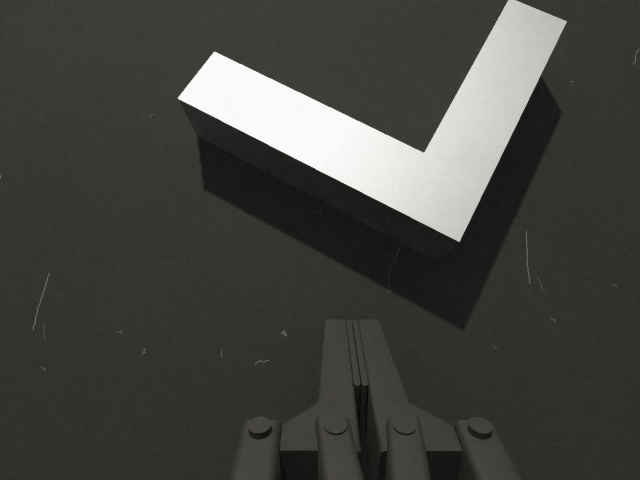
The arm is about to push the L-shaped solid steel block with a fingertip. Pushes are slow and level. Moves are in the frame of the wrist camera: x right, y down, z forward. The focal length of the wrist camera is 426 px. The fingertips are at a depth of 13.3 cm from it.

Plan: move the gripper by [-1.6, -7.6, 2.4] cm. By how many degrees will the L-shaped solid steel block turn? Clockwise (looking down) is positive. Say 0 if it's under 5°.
27
